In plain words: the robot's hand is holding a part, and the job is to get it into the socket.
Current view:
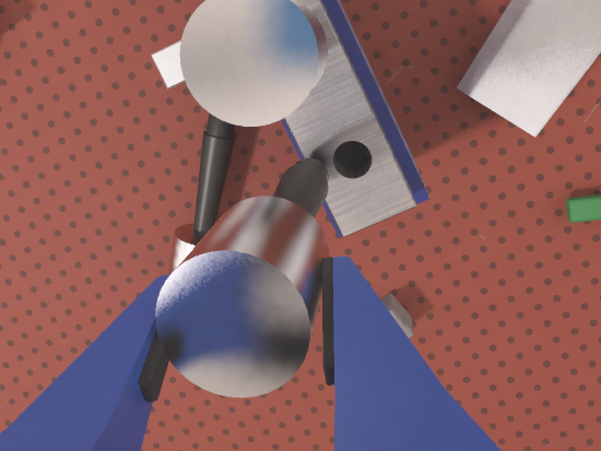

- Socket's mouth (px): [352, 159]
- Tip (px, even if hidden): [309, 176]
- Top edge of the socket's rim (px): [352, 140]
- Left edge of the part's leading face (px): [291, 175]
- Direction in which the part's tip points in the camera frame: [0.13, -0.17, 0.98]
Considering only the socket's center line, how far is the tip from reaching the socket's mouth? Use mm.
Can't tell exactly when looking along the axis: about 0 to 12 mm. A side view would settle it.
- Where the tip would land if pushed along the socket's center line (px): [311, 170]
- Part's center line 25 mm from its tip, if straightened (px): [300, 203]
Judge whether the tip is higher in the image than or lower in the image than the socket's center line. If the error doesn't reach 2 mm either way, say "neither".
Lower
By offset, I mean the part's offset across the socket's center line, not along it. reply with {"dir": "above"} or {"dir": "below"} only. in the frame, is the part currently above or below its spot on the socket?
{"dir": "below"}
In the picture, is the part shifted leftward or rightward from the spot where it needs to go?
It's shifted leftward.
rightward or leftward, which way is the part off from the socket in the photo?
leftward
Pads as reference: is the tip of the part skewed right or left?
Right
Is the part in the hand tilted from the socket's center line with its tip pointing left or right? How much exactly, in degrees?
3 degrees right
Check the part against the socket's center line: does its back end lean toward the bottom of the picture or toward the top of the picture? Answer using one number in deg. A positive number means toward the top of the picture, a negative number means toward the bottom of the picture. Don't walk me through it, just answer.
0
